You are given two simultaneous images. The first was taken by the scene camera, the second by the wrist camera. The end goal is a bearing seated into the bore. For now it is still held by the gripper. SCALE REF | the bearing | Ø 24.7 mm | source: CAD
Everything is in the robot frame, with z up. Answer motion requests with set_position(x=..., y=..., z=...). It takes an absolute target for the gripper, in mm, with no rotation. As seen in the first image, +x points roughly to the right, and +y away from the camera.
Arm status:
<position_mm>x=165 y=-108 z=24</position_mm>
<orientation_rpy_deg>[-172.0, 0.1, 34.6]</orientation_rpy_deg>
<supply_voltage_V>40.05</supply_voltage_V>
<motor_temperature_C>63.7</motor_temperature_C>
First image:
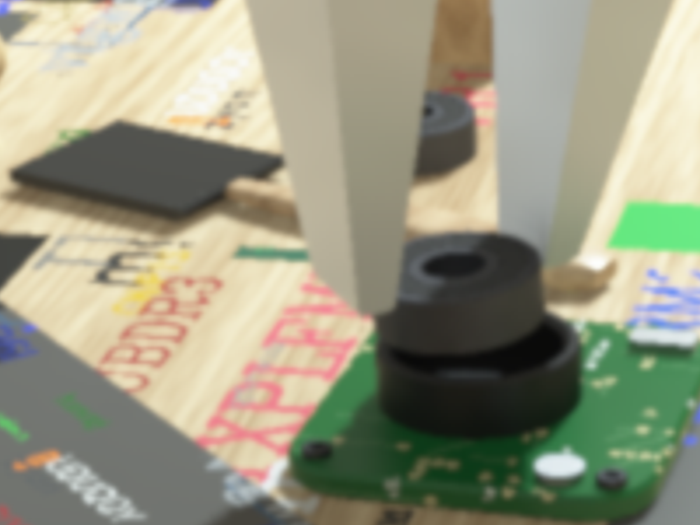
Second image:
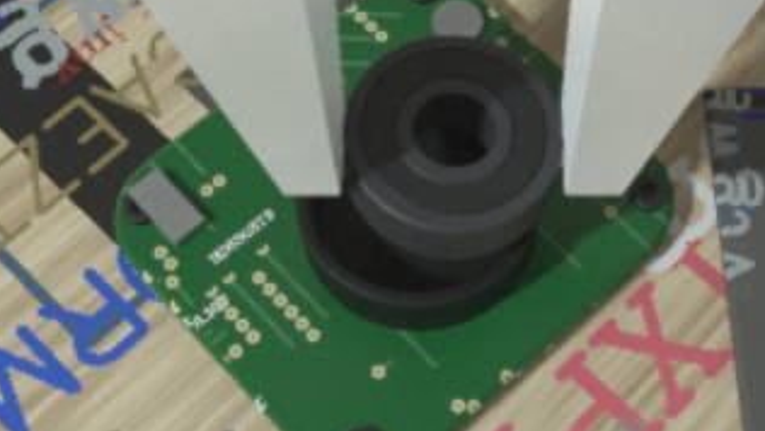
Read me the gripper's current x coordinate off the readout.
165
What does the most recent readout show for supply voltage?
40.05 V
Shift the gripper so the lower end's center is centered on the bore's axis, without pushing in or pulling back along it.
set_position(x=167, y=-105, z=24)
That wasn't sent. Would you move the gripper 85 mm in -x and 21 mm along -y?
set_position(x=80, y=-129, z=24)
